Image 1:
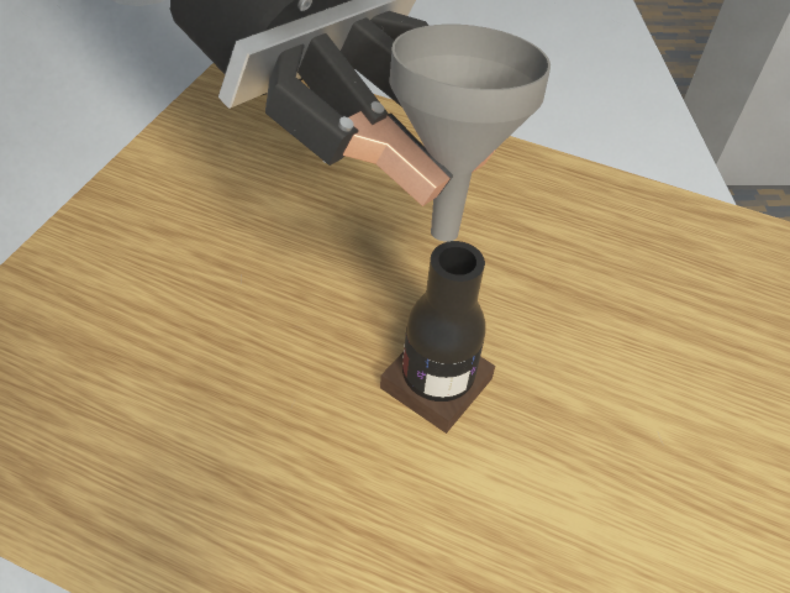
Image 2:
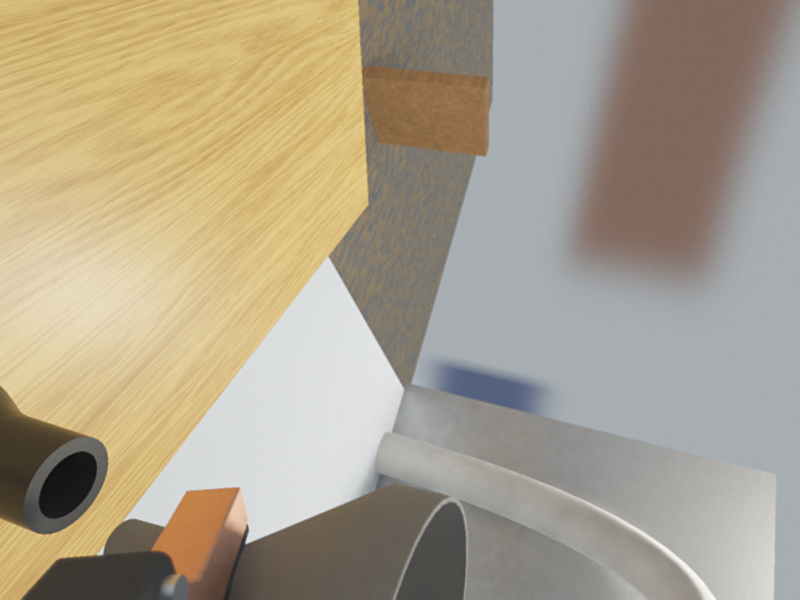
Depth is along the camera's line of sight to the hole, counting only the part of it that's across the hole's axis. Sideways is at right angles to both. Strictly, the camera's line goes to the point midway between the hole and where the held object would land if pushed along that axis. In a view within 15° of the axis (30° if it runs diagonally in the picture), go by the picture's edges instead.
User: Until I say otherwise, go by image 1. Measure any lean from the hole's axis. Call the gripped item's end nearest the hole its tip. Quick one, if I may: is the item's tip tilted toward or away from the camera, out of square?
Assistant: Toward
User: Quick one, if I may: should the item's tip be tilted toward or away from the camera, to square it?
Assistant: Away
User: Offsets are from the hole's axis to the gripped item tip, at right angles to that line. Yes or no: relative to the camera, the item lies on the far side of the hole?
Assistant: No
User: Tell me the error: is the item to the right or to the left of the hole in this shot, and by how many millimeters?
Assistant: To the left, 6 millimeters
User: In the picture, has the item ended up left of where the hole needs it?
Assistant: Yes
